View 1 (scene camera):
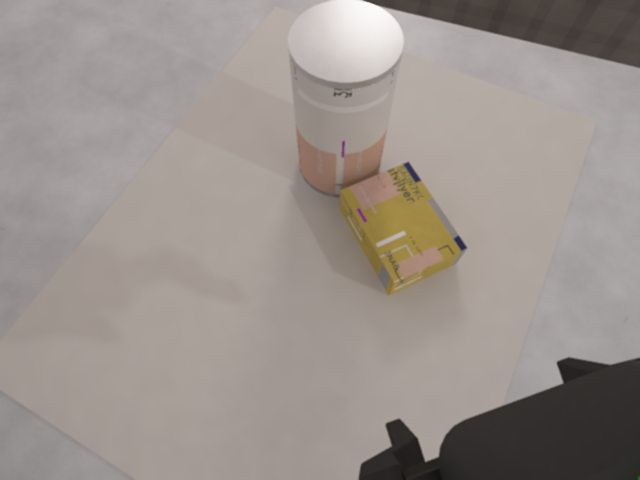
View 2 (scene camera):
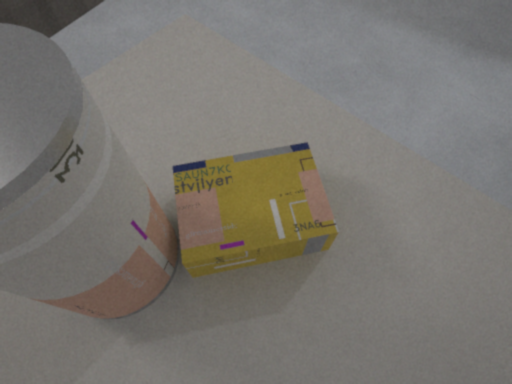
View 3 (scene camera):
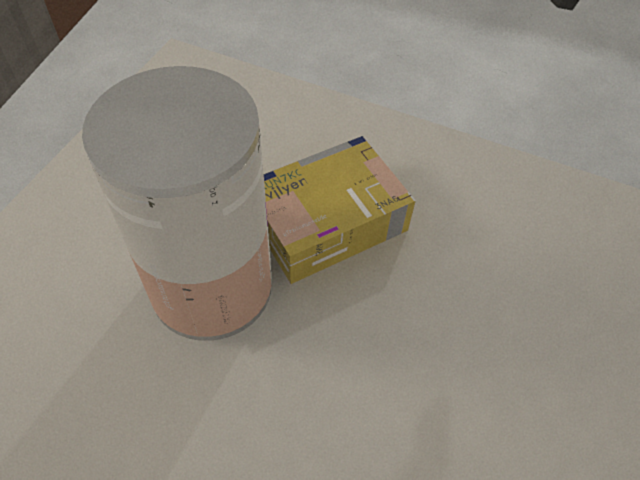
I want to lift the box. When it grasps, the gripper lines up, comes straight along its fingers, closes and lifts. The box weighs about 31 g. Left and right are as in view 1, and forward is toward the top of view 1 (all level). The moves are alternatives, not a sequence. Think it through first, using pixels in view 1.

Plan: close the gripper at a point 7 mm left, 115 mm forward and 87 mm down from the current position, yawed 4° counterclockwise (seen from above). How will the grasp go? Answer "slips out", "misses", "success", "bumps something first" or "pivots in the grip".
Open fingertips: (361, 255) and (452, 221)
Their height above the table: 23 mm
Way in: clear.
The fingers overlap it by 7 mm from their tips.
Width at the pads: 56 mm
Once gripped, the pads press on it head-on.
Weight: about 31 g
Center of mass: (398, 227)
The pads can hold that.
Answer: success

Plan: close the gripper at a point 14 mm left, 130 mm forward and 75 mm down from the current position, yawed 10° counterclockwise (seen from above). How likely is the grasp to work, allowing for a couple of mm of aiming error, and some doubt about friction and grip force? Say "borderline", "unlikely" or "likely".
Open fingertips: (355, 232) and (442, 189)
Their height above the table: 36 mm
Way in: clear.
Between the pads: nothing. They close 6 mm short of it.
Answer: unlikely

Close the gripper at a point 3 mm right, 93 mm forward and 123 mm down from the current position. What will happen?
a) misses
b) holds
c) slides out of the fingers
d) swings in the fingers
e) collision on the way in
Open fingertips: (372, 299) and (459, 271)
Their height above the table: -12 mm
Way in: a finger hits the table at (372, 310).
Answer: e

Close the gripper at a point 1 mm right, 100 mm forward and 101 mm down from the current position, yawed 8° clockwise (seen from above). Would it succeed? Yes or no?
Open fingertips: (369, 274) and (465, 258)
Their height above the table: 9 mm
Way in: clear.
The fingers overlap it by 22 mm from their tips.
Width at the pads: 59 mm
Once gripped, the pads press on it about 5° from head-on.
Weight: about 31 g
Center of mass: (398, 227)
The pads can hold that.
Answer: Yes

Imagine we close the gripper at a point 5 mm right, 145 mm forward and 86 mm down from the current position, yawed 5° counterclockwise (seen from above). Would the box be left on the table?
Open fingertips: (377, 217) and (463, 184)
Their height above the table: 25 mm
Way in: a finger hits the box at (375, 227).
Answer: Yes
